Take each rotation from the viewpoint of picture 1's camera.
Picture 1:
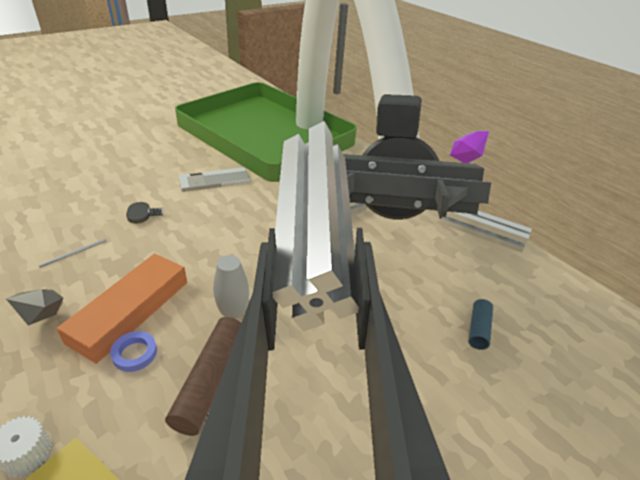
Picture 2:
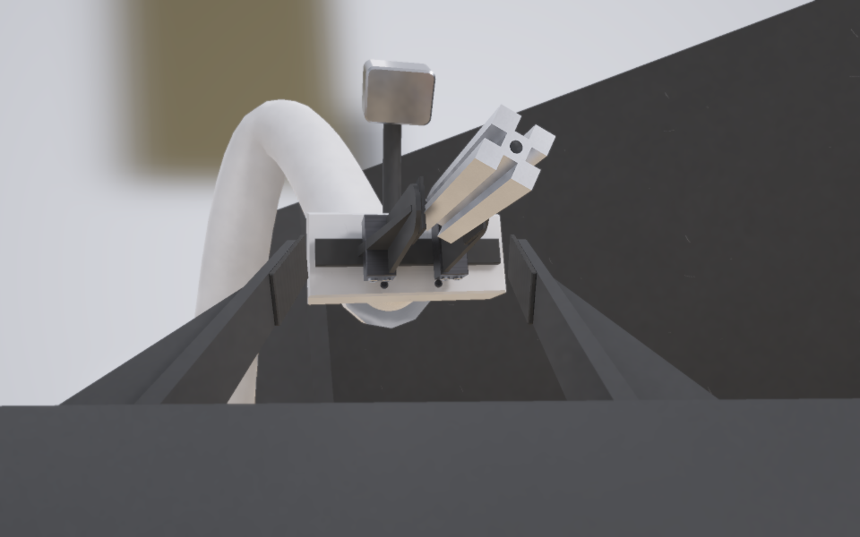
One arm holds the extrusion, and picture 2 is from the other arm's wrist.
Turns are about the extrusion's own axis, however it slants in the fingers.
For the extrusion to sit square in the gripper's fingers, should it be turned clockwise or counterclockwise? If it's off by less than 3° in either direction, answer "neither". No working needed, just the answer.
Clockwise
